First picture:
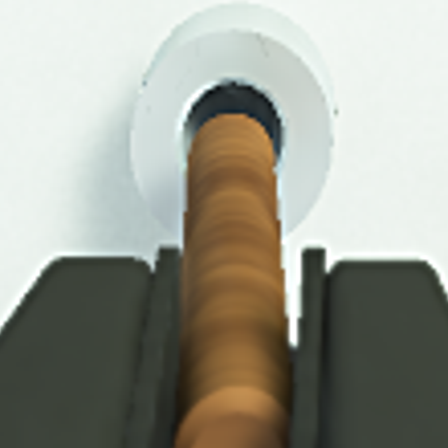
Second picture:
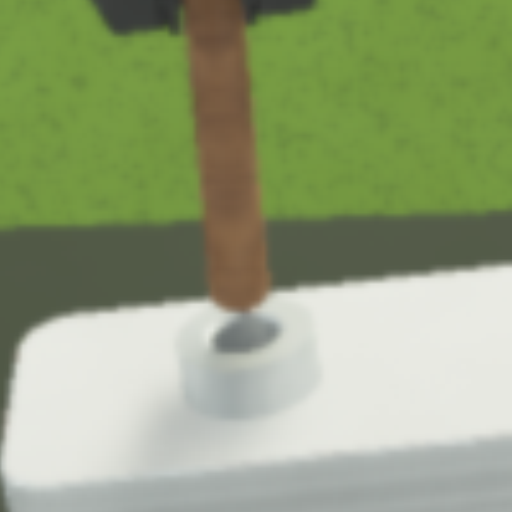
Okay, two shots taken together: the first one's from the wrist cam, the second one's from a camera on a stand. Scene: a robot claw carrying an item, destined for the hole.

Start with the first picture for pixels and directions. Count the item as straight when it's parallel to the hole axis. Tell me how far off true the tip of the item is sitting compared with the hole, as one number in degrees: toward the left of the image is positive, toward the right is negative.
4°
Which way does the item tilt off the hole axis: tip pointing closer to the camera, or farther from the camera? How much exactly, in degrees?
5° farther
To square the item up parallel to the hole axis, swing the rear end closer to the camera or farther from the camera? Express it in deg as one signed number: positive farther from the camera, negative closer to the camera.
5
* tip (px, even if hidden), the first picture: (230, 159)
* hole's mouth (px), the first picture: (231, 140)
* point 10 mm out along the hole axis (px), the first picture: (222, 190)
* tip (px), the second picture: (240, 303)
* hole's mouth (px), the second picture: (244, 332)
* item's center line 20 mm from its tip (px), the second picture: (226, 151)
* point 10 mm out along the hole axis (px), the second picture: (230, 261)
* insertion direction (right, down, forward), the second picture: [0.14, 0.87, 0.47]
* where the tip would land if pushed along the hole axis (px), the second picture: (245, 332)
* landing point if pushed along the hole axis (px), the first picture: (234, 140)
